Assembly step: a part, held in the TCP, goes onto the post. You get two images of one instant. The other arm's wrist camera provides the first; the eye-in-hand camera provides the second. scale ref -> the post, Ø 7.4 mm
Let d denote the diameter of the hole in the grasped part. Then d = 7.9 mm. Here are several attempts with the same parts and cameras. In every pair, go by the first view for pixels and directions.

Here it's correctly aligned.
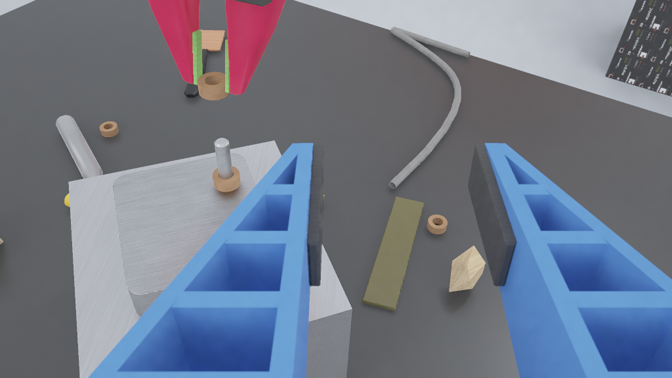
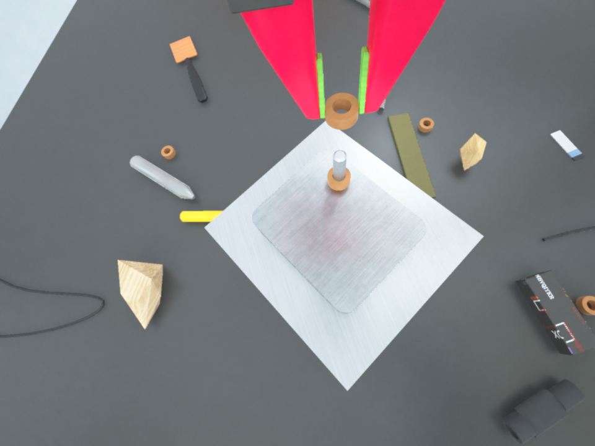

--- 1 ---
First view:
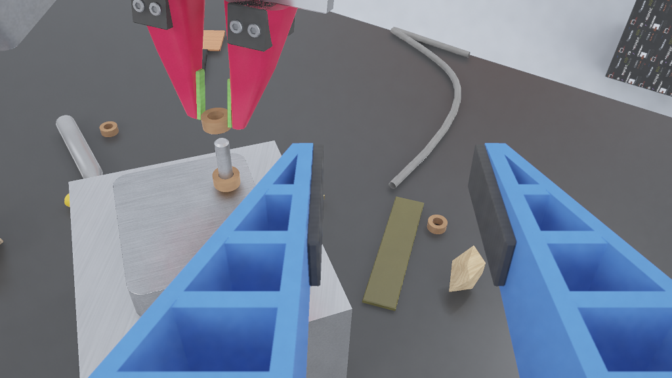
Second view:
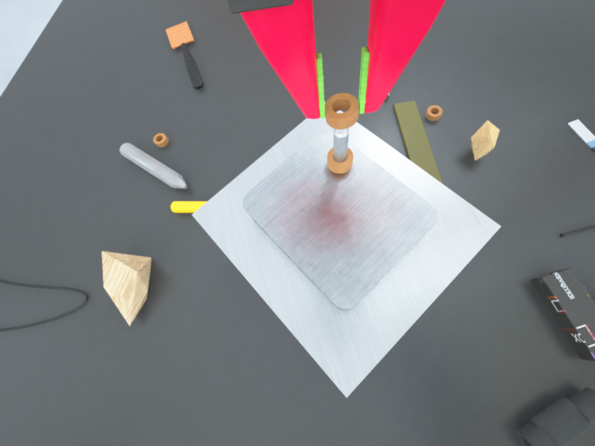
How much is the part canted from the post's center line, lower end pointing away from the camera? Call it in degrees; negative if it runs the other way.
-5
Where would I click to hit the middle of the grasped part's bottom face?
(217,126)

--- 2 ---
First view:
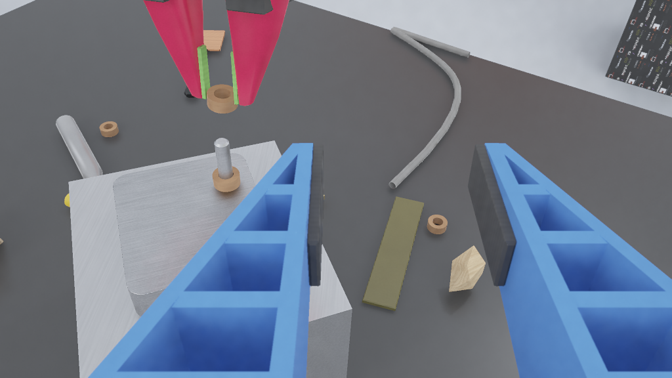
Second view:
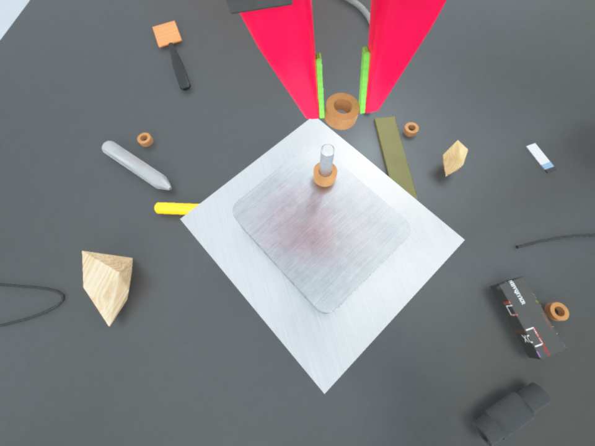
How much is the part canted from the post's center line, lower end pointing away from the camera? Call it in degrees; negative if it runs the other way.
3
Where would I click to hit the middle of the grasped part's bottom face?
(222,104)
